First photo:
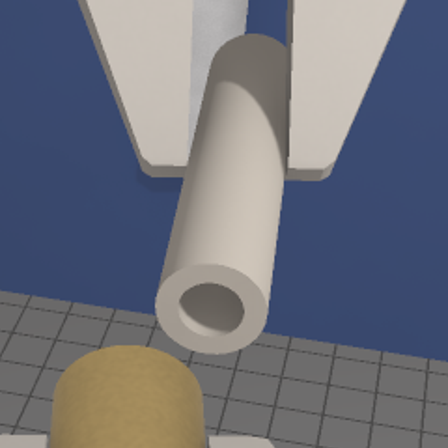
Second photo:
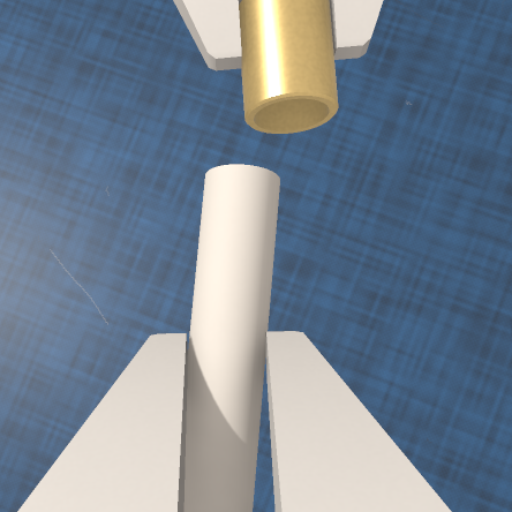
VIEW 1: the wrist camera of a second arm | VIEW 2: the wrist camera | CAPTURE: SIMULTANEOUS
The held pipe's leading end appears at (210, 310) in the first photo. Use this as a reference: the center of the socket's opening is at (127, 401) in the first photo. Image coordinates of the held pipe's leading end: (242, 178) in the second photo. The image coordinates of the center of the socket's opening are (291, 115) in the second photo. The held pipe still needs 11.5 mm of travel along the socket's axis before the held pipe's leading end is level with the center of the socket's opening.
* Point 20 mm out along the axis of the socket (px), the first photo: (128, 289)
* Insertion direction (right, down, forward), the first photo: [-0.03, 0.68, -0.73]
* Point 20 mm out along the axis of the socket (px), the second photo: (300, 230)
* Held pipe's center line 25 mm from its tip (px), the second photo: (228, 329)
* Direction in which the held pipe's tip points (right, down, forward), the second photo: [0.10, -0.99, 0.14]
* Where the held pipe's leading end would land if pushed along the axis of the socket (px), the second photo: (238, 111)
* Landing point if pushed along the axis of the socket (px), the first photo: (215, 377)

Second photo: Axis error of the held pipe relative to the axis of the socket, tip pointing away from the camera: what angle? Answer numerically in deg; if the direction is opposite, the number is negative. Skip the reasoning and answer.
1.5

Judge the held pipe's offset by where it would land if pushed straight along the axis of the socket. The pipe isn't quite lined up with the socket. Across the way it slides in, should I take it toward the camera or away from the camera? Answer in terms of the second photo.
away

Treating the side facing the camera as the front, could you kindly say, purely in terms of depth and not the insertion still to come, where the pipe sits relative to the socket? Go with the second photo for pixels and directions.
In front of it

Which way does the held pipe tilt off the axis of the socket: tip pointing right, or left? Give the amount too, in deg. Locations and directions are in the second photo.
8.5° right

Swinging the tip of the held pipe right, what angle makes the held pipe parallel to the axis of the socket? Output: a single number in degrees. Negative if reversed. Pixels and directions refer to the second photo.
-8.5
